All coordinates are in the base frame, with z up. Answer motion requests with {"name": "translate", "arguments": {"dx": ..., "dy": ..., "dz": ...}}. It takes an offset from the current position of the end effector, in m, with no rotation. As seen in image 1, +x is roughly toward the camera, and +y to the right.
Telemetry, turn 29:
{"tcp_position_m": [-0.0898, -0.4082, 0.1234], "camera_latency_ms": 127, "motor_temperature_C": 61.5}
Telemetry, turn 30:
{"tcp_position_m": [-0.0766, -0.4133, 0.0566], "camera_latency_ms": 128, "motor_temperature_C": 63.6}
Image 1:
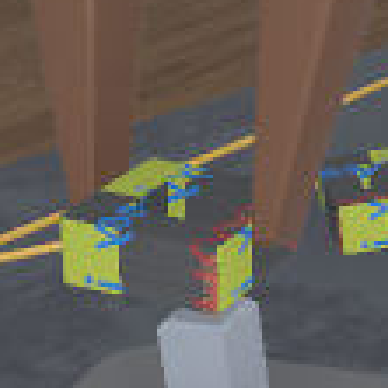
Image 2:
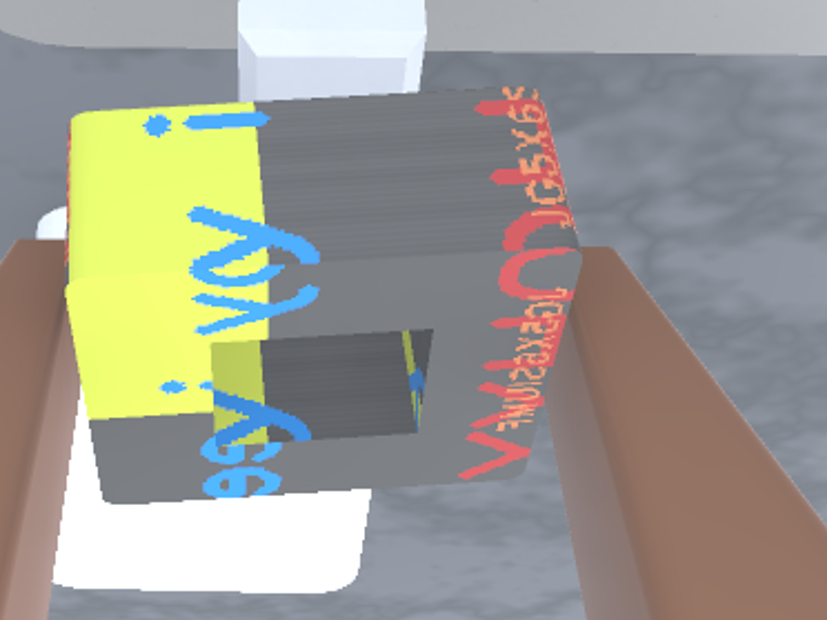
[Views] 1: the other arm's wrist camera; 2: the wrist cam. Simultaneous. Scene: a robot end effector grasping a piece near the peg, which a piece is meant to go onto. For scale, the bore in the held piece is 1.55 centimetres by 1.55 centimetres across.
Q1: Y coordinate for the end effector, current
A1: -0.4133 m
